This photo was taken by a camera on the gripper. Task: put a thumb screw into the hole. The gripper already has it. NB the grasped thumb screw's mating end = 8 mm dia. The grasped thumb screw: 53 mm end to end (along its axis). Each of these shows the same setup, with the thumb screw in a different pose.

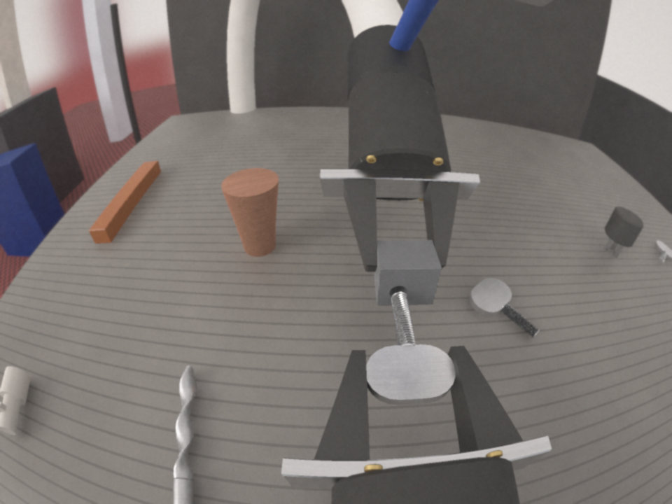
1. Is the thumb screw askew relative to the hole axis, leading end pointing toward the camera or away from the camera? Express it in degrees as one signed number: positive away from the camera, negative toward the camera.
0
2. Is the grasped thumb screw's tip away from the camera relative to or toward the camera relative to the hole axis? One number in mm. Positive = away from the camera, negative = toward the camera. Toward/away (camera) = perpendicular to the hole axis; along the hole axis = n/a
0.0

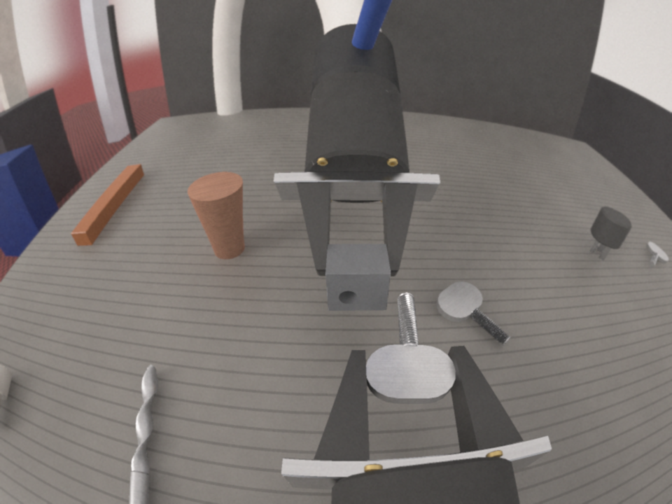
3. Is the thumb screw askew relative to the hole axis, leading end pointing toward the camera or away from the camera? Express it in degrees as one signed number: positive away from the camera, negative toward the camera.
2

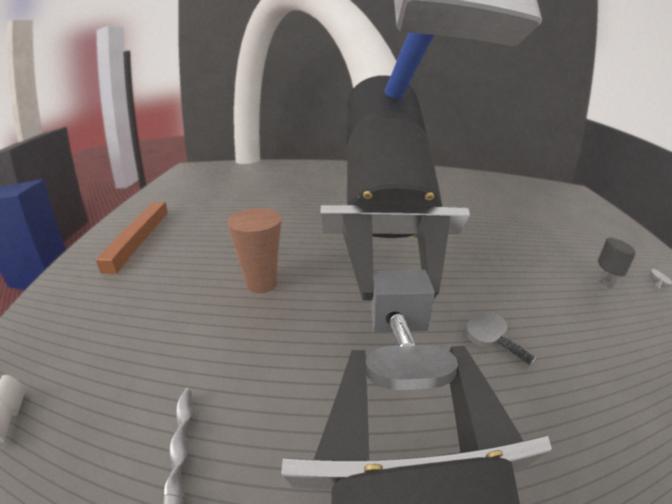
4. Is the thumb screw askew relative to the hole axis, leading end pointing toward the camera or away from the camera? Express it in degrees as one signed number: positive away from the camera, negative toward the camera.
15
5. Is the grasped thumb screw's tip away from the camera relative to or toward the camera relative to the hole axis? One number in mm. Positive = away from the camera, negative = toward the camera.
1.0

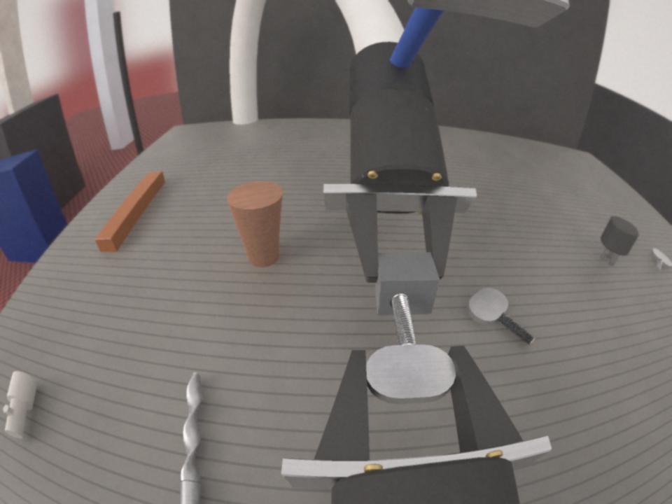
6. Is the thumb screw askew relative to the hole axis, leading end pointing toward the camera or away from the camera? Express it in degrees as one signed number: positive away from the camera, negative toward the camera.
1
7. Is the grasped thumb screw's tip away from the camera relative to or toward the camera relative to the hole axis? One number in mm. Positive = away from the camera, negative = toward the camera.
-7.2

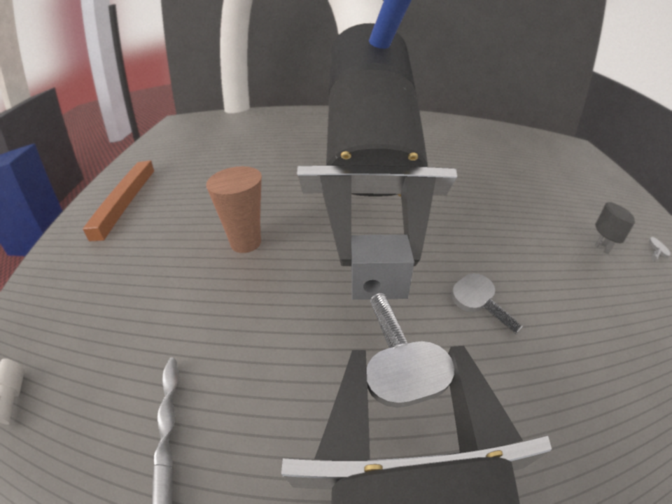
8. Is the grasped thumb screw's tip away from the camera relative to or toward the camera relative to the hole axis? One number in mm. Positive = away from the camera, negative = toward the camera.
0.6
